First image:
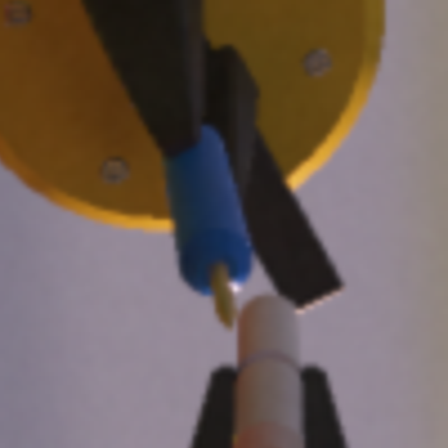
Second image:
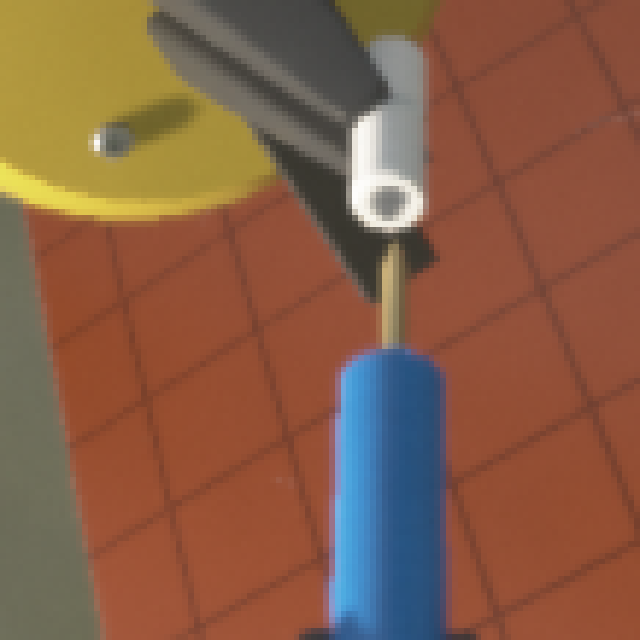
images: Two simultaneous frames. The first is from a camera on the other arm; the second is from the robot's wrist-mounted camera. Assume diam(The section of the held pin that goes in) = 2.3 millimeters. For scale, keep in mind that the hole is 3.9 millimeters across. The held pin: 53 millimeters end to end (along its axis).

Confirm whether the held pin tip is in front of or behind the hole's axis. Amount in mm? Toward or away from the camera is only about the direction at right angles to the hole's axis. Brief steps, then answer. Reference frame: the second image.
The second image: tip at (395, 242), hole at (389, 203)
The first image: tip at (230, 329), hole at (268, 318)
Let g be the gap along the axis, d the offset away from the second image's camera, and s the offset to the right in the second image
s ≈ 0.5 mm
In the second image it looks 3.4 mm out along the axis: 0.6 g + 0.8 d = 3.4
In the first image it looks -1.1 mm out along the axis: 0.52 g - 0.39 d + 0.76 s = -1.1
Solving: g = 0.2 mm, d = 4.1 mm
Answer: Behind, 4.1 mm
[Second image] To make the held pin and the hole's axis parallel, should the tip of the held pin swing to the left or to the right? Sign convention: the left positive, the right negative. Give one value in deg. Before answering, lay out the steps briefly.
Tip at (395, 242)
30 mm back along its center line: (391, 521)
If it were straight, that would be at (391, 487)
The difference has a component of 0.7 px to the right
At about 13.09 px/mm, that's 0.7 / 13.09 = 0.1 mm
Its tail end leans asin(0.1 / 30) = 0° that way
Answer: 0
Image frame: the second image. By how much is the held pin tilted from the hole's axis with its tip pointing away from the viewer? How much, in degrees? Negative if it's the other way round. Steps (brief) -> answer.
If it were straight, the held pin would be seen about 38° from end-on
It's seen about 46° from end-on
Its tail end leans 46 - 38 = 8° away from the viewer, so its tip points toward the viewer
Answer: -8
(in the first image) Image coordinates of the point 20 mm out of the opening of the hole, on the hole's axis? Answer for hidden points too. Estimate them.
(268, 227)
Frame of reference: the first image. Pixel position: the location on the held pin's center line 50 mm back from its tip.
(193, 156)
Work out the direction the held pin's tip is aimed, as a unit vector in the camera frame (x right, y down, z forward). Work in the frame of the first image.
[0.13, 0.49, -0.86]
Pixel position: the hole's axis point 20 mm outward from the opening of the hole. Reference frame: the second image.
(386, 356)
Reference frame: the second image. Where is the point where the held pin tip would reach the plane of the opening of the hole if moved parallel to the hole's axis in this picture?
(395, 240)
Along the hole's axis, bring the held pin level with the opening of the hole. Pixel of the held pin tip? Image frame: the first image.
(230, 330)
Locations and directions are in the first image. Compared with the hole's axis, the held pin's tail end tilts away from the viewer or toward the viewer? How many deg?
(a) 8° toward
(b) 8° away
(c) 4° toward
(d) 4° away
d
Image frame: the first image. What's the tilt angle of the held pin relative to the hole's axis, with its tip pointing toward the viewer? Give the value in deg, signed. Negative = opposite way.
4
